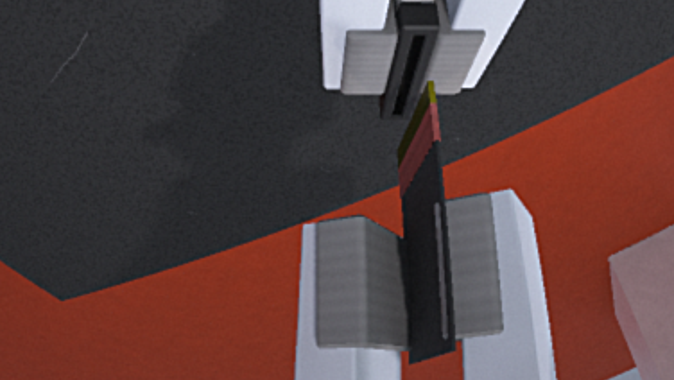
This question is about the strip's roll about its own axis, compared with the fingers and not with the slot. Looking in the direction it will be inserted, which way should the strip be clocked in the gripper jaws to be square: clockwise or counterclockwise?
Counterclockwise
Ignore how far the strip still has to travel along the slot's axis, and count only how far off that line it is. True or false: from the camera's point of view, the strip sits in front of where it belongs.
False
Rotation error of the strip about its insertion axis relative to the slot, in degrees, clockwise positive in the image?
+3
